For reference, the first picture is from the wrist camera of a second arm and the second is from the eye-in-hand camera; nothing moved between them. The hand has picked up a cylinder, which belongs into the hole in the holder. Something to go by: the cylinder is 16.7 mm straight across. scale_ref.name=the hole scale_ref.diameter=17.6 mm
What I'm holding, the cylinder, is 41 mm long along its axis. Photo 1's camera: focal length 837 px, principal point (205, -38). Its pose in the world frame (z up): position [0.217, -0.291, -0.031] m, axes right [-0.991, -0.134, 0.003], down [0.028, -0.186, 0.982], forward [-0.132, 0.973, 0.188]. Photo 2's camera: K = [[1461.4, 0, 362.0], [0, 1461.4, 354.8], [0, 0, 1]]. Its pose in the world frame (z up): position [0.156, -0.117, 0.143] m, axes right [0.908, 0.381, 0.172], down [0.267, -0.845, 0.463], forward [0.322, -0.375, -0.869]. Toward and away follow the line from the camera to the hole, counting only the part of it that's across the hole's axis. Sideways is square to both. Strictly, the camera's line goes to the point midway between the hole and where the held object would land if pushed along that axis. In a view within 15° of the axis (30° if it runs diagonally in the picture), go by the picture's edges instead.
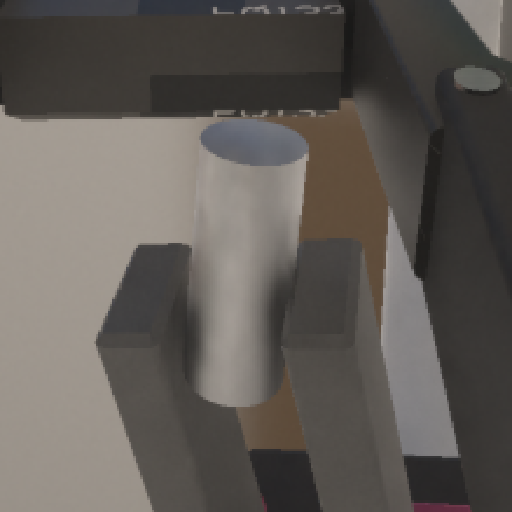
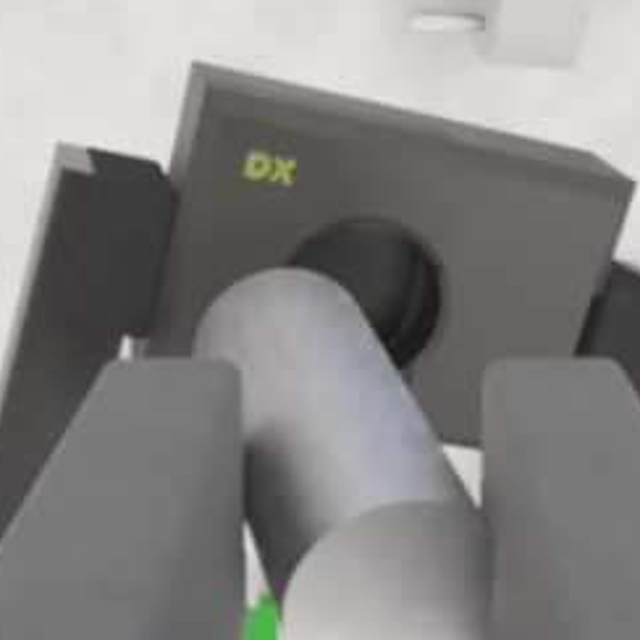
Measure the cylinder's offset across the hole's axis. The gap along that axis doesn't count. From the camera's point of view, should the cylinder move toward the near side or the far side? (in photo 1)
Toward the far side.
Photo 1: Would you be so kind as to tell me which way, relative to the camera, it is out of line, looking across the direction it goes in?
Toward the camera
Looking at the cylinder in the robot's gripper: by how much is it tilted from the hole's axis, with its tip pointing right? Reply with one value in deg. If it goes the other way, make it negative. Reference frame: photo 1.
+4
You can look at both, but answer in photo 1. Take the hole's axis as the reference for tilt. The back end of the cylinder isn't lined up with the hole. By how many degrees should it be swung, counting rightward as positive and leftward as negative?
+4°
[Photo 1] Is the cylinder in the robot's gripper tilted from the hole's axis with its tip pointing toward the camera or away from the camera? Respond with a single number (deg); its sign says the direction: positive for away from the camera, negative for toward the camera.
+5
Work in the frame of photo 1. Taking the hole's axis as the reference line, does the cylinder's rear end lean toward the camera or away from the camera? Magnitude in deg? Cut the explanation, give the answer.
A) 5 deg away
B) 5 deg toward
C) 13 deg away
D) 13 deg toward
B
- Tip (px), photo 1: (254, 141)
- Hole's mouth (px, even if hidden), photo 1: (194, 79)
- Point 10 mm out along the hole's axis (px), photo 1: (194, 137)
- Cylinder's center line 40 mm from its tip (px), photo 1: (233, 365)
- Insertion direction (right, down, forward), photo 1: [-0.01, -0.95, -0.31]
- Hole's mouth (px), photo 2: (360, 307)
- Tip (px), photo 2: (280, 349)
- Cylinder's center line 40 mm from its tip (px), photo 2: (394, 594)
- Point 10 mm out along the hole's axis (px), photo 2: (380, 341)
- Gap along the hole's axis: 9 mm
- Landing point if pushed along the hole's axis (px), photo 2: (267, 317)
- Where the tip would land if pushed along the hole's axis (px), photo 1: (254, 86)
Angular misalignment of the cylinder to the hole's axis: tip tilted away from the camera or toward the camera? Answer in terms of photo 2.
Toward
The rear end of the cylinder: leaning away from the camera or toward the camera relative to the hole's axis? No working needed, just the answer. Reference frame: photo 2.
Away
